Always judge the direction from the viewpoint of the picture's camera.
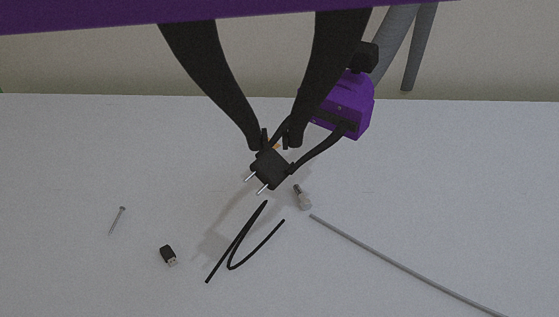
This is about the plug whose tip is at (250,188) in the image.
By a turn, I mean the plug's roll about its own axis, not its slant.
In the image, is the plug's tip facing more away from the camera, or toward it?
Toward

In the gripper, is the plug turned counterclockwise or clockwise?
Clockwise
